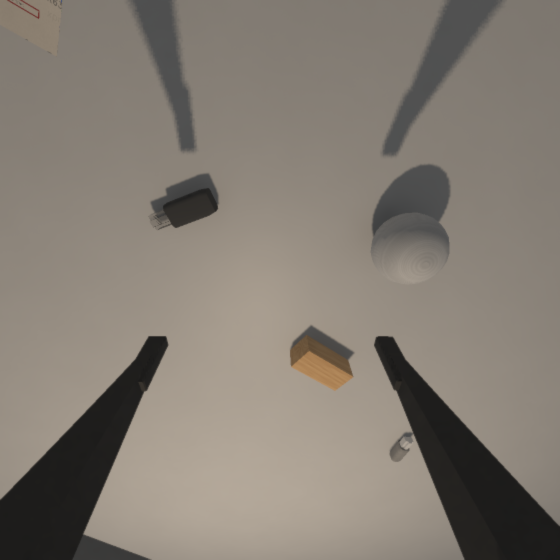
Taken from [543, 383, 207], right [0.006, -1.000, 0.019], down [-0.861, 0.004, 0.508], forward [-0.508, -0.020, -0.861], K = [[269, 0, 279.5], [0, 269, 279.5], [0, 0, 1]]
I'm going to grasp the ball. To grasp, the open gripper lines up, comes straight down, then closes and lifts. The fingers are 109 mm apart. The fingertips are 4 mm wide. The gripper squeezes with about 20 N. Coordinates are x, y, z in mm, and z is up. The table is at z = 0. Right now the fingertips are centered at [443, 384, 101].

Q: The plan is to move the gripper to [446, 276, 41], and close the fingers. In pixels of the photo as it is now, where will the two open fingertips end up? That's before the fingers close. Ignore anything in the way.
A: [347, 277] and [496, 278]

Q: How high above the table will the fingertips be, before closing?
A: 41 mm

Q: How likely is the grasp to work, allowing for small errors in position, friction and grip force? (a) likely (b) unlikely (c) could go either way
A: b
